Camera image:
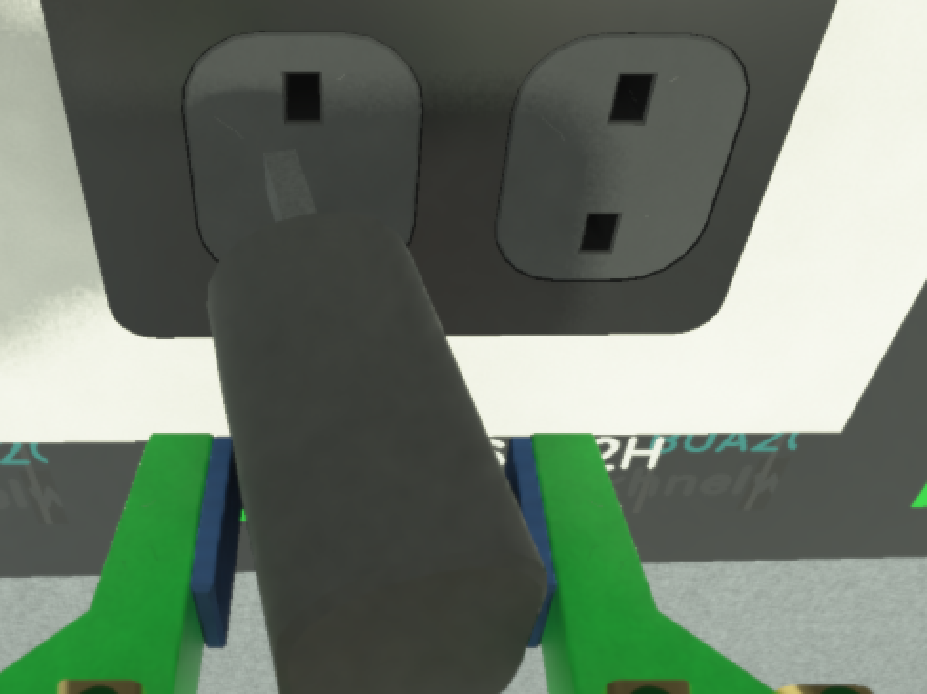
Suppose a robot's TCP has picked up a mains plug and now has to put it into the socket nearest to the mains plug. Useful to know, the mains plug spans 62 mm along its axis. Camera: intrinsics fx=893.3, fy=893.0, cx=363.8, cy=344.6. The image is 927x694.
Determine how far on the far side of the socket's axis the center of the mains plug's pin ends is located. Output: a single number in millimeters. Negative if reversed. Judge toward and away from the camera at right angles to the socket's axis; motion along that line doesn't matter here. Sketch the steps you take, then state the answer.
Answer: Tip at [284, 235], socket at [304, 171]
Gap along the axis ≈ 9.8 mm
Pushed straight in, it lands at [286, 196]
Its miss has a component of 25.9 px away from the camera
Scale that way ≈ 6.03 px/mm
Offset = 25.9 / 6.03 = 4.3 mm
So: 4.3
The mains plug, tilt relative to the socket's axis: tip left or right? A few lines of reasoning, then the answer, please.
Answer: Tip at [284, 235]
50 mm back along its center line: [378, 555]
If it were straight, that would be at [268, 541]
The difference has a component of 112.2 px right
At about 10.27 px/mm, that's 112.2 / 10.27 = 10.9 mm
Its tail end leans asin(10.9 / 50) = 13° that way, so its tip points left
So: Left
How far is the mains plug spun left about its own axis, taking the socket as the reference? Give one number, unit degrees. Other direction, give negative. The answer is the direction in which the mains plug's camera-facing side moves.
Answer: 1
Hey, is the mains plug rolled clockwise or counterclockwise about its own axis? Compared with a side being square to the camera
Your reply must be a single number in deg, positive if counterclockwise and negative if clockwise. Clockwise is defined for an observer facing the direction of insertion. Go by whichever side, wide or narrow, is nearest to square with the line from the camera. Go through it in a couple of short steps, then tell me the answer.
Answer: Across its tip, its midline runs from [270, 237] to [299, 233]
Square to the camera, that would run from [270, 239] to [298, 231]
So it's rolled about 9° clockwise
So: -9
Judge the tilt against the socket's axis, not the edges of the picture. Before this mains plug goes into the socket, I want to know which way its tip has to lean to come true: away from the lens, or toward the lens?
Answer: Away from the lens
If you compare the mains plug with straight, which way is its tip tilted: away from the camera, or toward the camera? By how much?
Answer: Toward the camera, 5 degrees
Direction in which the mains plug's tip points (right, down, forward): [-0.25, -0.72, 0.65]
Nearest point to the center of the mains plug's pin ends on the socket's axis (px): [303, 209]
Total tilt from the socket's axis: 13°
